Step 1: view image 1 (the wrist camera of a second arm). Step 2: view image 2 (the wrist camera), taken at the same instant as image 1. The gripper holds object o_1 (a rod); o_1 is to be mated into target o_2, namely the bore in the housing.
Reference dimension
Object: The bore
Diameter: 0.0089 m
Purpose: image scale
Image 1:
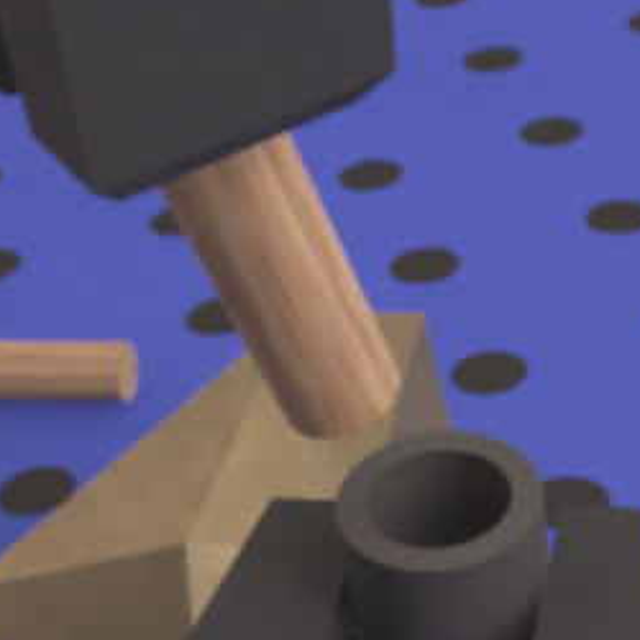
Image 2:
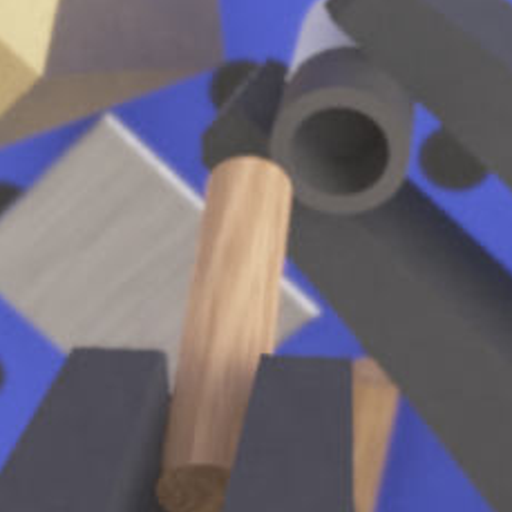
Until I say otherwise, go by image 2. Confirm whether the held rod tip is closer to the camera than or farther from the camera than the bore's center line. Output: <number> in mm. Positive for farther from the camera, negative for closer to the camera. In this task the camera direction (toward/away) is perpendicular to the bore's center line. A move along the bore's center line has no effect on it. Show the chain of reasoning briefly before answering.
Image 2: tip at (249, 189), bore at (339, 152)
Image 1: tip at (340, 391), bore at (438, 498)
Let g be the gap along the axis, d the offset away from image 2's camera, and s the offset to the right in image 2
s ≈ -7.0 mm
In image 2 it looks 4.7 mm out along the axis: 0.46 g + 0.89 d + 0.05 s = 4.7
In image 1 it looks 7.2 mm out along the axis: 0.75 g - 0.16 d - 0.65 s = 7.2
Solving: g = 4.3 mm, d = 3.5 mm
Answer: 3.5

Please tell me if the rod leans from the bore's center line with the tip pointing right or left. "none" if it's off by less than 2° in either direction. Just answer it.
left

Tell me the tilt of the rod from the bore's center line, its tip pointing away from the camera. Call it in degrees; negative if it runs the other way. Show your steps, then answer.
Tip at (249, 189)
30 mm back along its center line: (211, 453)
If it were straight, that would be at (192, 380)
The difference has a component of 73.9 px farther from the camera
At about 10.67 px/mm, that's 73.9 / 10.67 = 6.9 mm
Its rear end leans asin(6.9 / 30) = 13° that way, so its tip points closer to the camera
Answer: -13
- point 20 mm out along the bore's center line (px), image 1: (401, 220)
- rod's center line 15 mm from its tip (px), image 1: (253, 218)
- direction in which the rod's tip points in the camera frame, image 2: [0.13, -0.72, 0.68]
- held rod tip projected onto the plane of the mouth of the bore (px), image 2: (255, 166)
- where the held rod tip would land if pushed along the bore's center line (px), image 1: (350, 446)

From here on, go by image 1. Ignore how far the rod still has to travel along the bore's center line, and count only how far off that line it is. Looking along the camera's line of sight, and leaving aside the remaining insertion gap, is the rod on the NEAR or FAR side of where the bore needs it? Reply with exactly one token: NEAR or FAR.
FAR

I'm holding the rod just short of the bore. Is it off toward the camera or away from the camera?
It's off away from the camera.
